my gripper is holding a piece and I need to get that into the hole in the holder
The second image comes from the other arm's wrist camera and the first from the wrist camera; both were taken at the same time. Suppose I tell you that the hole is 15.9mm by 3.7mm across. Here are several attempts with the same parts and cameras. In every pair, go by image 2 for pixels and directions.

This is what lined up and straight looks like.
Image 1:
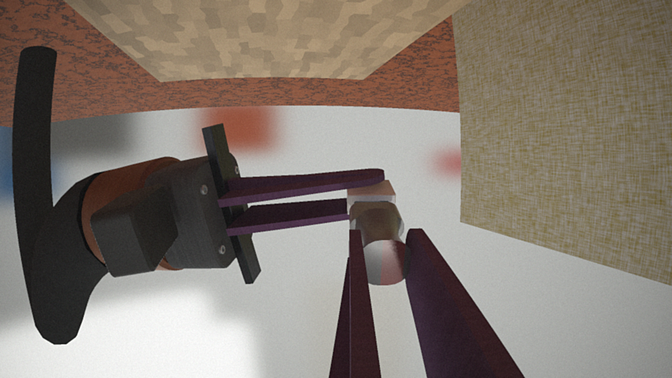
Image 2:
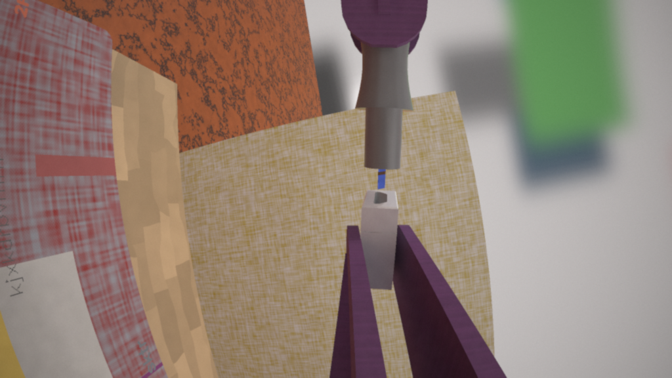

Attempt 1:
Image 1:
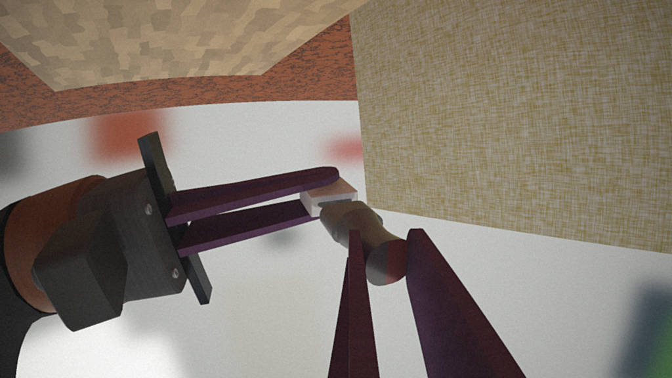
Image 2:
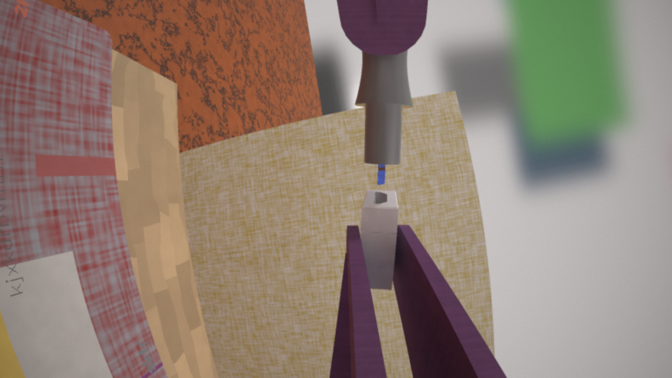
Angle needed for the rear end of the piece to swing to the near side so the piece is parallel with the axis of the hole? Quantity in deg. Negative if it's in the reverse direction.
1
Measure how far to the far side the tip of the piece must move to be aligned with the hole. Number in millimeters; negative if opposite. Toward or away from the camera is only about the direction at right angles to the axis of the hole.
-0.1
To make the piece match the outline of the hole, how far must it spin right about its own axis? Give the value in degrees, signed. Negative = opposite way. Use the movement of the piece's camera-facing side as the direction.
0
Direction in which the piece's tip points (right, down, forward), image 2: [-0.02, 0.98, 0.19]

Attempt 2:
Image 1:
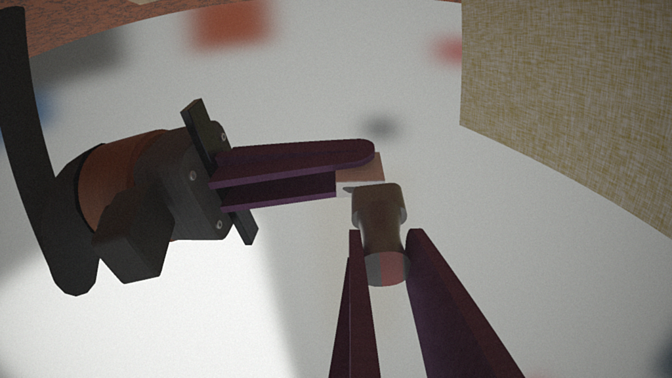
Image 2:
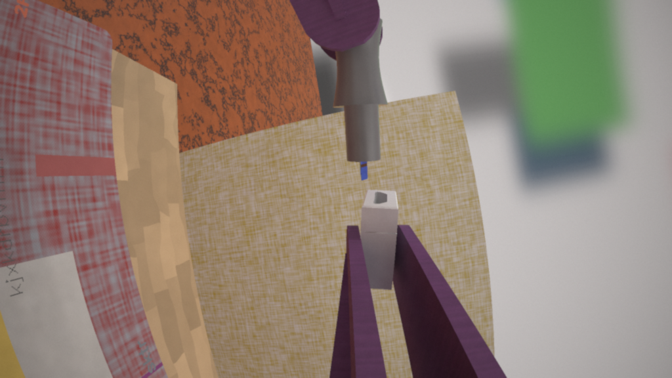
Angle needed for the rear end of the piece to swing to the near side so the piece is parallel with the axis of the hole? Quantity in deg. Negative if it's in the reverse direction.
-2
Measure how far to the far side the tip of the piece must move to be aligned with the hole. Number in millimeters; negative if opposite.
-6.4
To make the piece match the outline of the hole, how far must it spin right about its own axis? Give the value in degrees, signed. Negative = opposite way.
-6
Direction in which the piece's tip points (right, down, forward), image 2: [0.06, 0.97, 0.22]

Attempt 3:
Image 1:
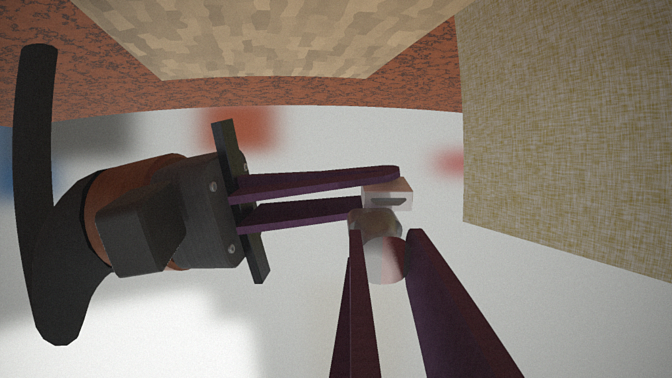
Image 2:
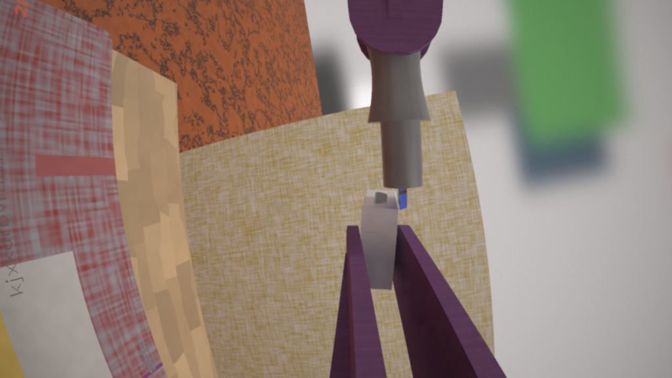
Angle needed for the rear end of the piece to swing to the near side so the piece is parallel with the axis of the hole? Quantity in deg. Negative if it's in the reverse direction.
1
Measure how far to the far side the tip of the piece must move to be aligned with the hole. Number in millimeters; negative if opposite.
8.0
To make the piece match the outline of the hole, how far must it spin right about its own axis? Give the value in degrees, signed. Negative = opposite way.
0
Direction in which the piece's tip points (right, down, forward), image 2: [0.06, 0.98, 0.16]

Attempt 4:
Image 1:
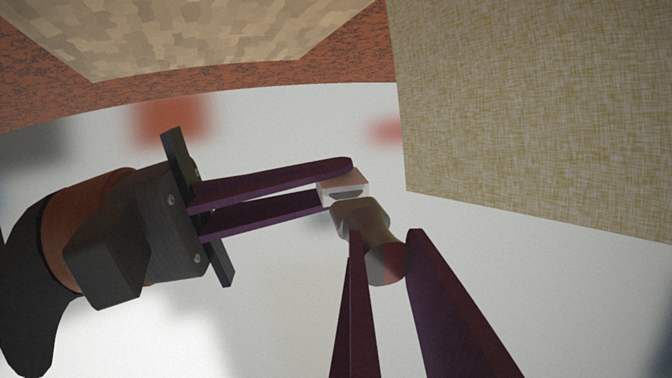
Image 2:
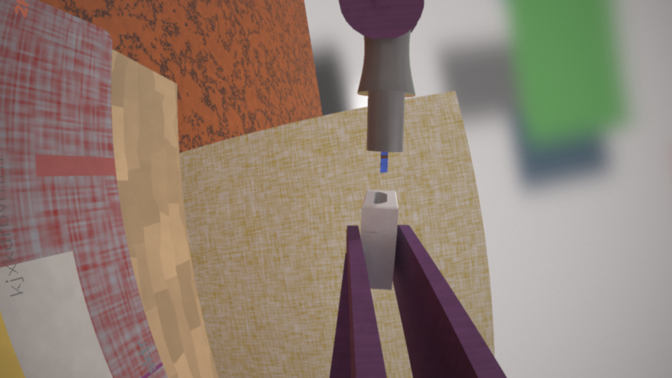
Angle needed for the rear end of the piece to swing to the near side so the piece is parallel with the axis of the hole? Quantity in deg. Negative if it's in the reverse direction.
0
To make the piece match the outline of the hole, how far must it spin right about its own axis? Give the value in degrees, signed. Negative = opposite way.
0
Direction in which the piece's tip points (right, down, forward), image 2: [-0.02, 0.98, 0.19]
